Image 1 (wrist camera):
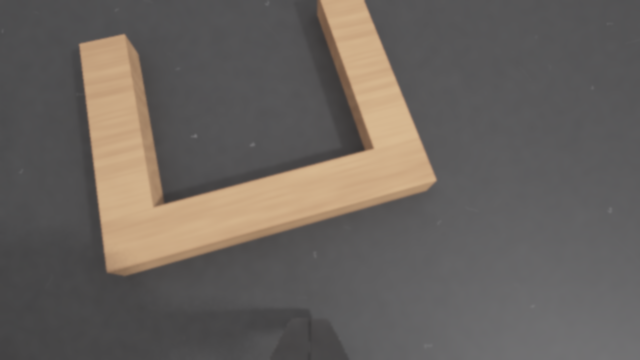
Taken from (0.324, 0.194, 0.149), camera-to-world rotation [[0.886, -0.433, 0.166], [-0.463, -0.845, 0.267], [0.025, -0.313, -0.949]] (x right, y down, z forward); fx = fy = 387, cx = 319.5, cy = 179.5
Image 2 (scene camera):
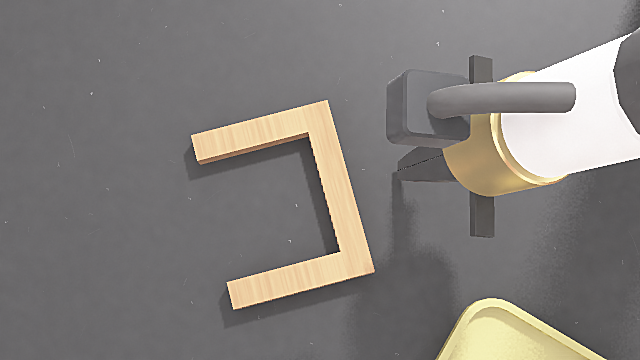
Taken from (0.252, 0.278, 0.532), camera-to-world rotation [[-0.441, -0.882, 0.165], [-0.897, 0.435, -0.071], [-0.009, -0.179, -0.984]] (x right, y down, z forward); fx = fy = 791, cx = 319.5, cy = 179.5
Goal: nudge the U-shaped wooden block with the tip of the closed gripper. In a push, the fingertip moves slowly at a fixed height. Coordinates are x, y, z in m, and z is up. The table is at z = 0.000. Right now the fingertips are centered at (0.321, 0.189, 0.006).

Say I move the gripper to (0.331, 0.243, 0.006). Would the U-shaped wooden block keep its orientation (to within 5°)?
Yes.

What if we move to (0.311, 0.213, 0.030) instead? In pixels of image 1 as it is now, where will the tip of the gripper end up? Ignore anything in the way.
(241, 269)

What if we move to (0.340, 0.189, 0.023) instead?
(362, 296)
